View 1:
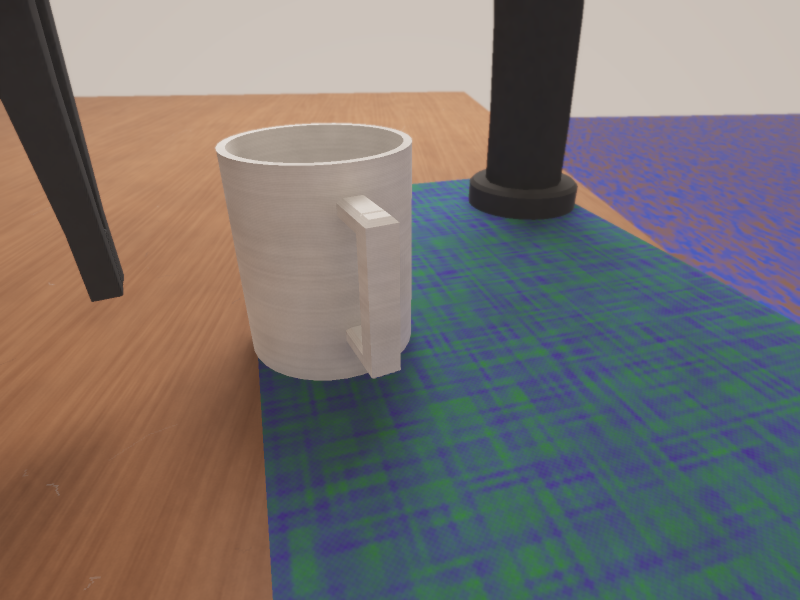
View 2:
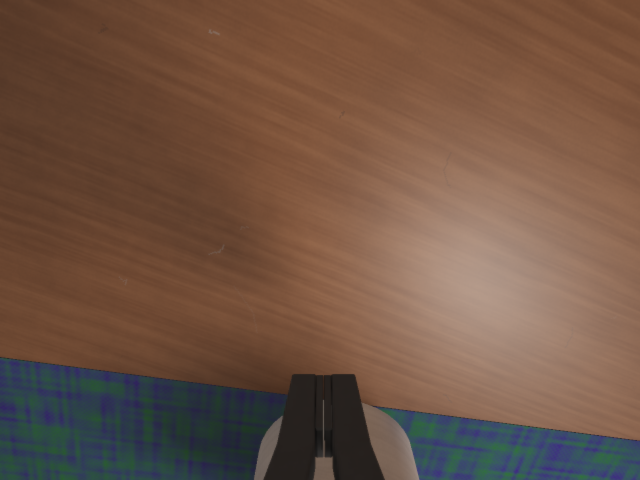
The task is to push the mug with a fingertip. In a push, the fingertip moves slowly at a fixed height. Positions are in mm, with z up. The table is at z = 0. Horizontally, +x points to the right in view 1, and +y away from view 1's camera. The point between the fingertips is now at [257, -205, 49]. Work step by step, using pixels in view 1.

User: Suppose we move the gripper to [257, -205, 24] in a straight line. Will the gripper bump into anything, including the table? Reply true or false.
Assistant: Path of the gripper's tip: [108, 287] to [127, 342]
Height above the table: 49 mm to 24 mm
Nothing is in the way.
Answer: false
